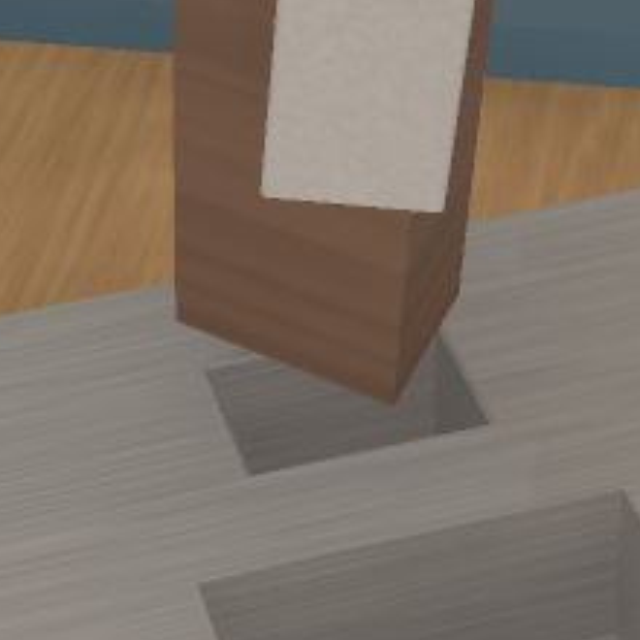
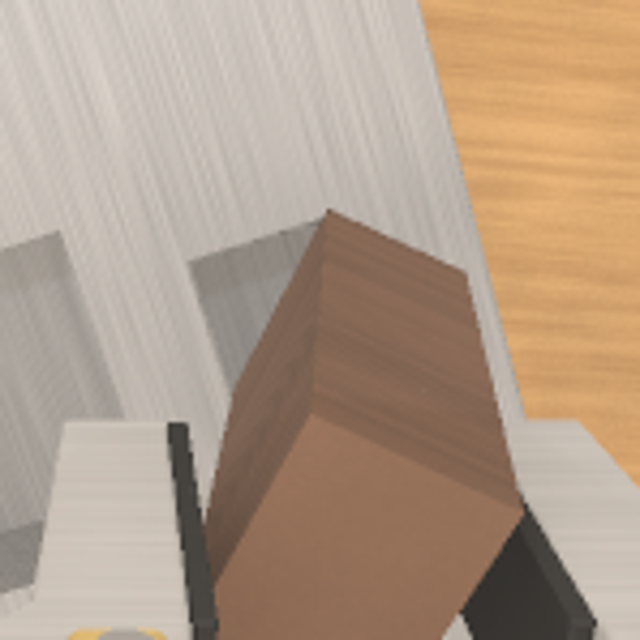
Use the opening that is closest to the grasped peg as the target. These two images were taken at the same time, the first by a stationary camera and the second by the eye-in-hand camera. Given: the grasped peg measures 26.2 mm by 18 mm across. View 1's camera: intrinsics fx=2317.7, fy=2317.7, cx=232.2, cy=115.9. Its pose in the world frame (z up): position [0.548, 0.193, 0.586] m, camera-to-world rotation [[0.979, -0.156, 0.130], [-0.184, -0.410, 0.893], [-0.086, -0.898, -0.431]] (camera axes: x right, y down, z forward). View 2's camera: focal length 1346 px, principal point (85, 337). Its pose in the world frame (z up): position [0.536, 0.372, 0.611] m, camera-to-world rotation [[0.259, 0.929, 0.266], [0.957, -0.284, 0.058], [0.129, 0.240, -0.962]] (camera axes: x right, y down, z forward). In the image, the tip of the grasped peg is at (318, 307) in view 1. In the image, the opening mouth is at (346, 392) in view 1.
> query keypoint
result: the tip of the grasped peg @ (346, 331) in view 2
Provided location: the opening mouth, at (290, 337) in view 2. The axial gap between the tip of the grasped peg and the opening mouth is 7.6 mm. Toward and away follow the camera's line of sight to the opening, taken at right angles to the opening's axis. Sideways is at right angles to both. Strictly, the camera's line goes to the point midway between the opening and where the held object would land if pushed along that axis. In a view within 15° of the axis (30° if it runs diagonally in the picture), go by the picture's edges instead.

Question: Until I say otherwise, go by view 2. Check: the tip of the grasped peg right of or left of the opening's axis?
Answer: right

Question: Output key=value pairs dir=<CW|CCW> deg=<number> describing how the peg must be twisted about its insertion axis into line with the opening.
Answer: dir=CCW deg=42

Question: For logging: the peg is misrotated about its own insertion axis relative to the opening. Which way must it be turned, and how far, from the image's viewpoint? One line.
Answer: counterclockwise 42 degrees

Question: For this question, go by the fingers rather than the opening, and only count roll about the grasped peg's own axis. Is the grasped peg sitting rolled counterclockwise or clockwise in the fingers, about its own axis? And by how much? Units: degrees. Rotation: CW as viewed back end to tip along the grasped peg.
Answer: clockwise, 23 degrees

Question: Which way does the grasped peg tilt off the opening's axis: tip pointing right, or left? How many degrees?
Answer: right, 11 degrees

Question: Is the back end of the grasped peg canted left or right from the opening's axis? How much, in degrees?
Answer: left, 11 degrees
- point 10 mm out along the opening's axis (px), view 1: (343, 321)
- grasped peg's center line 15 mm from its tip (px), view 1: (323, 214)
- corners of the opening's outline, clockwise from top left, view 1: (207, 365), (434, 319), (490, 420), (250, 472)
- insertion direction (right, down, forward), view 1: [0.05, 0.84, 0.55]
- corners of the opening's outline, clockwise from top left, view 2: (190, 264), (333, 218), (388, 409), (250, 451)
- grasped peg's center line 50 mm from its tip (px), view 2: (341, 525)
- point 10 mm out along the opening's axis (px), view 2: (303, 361)
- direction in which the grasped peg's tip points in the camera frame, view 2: [0.19, -0.35, 0.92]
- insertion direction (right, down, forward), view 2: [0.00, -0.28, 0.96]
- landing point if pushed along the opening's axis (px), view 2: (335, 315)
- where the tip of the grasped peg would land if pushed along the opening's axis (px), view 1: (320, 360)
